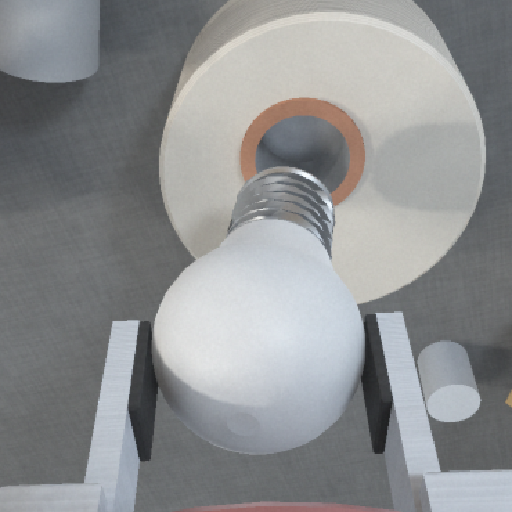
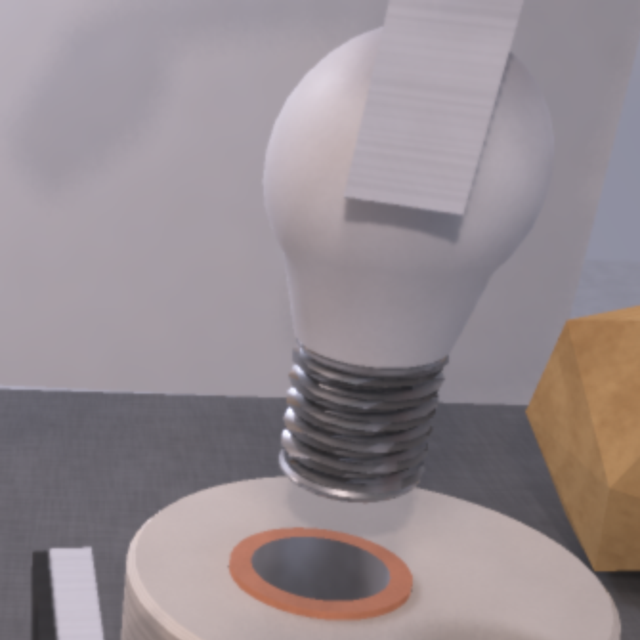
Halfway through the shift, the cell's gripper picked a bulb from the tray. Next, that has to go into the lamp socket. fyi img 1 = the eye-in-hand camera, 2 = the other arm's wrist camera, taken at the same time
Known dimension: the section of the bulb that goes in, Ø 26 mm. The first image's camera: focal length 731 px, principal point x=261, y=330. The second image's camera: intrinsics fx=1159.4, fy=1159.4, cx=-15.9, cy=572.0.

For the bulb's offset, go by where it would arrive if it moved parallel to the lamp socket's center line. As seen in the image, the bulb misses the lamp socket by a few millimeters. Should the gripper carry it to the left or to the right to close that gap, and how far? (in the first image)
To the right, 5 mm
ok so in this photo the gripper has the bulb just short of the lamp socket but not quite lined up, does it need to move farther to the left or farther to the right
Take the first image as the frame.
farther to the right
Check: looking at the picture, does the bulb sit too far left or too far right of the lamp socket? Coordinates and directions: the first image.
Too far left
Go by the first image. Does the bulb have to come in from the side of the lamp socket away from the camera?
Yes
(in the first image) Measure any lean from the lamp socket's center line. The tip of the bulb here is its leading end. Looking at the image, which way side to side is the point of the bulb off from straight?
Right
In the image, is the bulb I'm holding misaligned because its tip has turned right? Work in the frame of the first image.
Yes
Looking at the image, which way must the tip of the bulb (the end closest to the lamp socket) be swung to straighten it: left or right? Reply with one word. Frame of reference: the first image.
left
